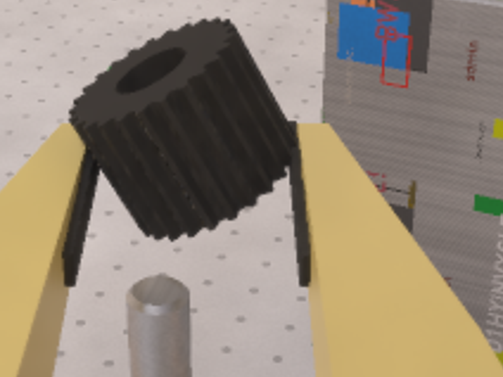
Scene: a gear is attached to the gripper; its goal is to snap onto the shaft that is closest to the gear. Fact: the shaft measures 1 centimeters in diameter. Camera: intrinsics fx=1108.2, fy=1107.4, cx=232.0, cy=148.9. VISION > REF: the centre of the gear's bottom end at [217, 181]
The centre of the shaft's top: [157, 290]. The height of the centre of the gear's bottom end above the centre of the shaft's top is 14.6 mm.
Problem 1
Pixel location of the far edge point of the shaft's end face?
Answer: [158, 275]
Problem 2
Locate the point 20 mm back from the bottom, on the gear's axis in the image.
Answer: [154, 77]
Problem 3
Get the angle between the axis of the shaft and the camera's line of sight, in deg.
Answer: 54 deg
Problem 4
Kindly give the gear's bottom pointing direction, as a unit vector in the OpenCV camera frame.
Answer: [0.46, 0.79, 0.40]
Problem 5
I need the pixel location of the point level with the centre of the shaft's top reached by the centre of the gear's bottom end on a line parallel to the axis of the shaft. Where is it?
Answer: [218, 259]
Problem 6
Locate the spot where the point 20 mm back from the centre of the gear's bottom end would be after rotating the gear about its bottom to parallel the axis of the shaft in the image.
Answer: [216, 64]
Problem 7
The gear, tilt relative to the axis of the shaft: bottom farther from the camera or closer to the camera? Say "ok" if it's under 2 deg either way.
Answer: closer
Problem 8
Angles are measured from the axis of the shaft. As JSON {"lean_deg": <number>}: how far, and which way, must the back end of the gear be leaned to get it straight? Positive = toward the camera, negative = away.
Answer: {"lean_deg": 3}
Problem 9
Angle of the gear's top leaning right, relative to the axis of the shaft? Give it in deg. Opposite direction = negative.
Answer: -28
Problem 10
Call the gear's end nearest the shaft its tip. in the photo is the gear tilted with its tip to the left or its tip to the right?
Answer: right
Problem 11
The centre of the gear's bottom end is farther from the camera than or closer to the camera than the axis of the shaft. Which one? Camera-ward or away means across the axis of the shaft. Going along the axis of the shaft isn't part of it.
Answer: farther
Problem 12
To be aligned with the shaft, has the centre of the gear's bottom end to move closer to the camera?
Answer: yes
